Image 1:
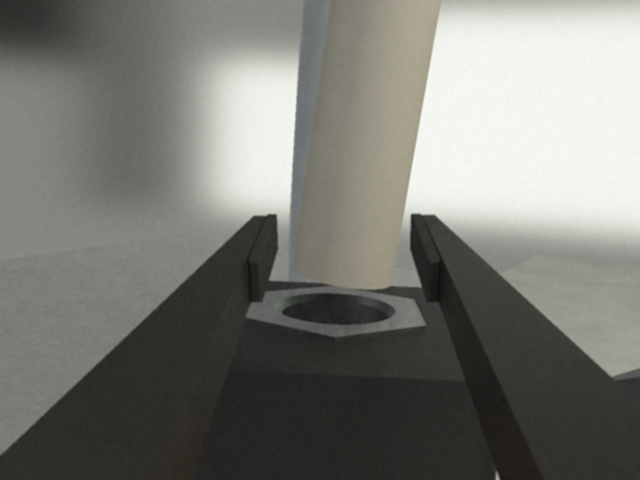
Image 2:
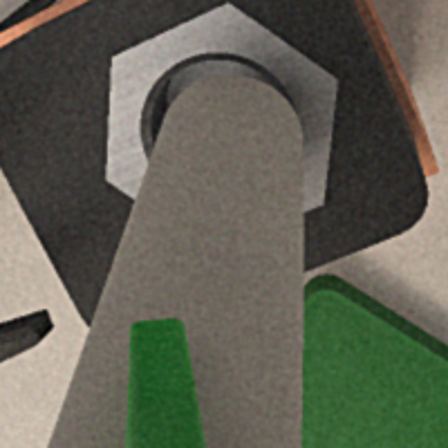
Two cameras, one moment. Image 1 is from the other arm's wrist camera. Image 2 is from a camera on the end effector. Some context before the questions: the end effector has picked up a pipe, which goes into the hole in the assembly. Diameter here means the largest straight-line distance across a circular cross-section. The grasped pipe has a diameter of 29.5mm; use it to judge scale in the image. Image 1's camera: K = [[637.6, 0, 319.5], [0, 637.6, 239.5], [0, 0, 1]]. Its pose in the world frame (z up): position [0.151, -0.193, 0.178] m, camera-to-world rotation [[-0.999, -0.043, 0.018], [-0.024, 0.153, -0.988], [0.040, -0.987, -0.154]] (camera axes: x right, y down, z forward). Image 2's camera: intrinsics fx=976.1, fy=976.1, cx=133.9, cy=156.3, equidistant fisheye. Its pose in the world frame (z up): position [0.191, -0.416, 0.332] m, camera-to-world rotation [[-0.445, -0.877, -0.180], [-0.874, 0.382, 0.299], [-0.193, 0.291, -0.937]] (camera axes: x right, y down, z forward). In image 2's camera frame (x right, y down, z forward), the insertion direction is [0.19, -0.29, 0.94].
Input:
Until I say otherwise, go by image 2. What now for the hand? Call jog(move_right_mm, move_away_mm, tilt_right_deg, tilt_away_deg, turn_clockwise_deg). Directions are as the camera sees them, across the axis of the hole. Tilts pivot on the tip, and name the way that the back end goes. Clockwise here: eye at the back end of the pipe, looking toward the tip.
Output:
jog(-3.3, 1.4, -4, -5, 0)
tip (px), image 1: [341, 274]
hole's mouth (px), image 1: [335, 307]
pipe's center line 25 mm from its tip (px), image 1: [355, 190]
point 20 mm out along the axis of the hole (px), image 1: [338, 238]
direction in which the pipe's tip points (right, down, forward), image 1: [-0.15, 0.97, 0.17]
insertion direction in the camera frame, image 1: [-0.04, 0.99, 0.15]
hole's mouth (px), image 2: [218, 131]
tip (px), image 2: [231, 142]
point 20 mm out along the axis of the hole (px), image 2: [207, 158]
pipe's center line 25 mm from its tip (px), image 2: [222, 194]
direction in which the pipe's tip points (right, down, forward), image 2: [0.15, -0.39, 0.91]
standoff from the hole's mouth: 8.9 mm
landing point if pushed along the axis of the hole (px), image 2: [235, 131]
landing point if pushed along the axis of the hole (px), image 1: [339, 304]

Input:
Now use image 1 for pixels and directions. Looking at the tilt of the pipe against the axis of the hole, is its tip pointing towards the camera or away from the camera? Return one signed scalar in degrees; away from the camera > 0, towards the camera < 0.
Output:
+1
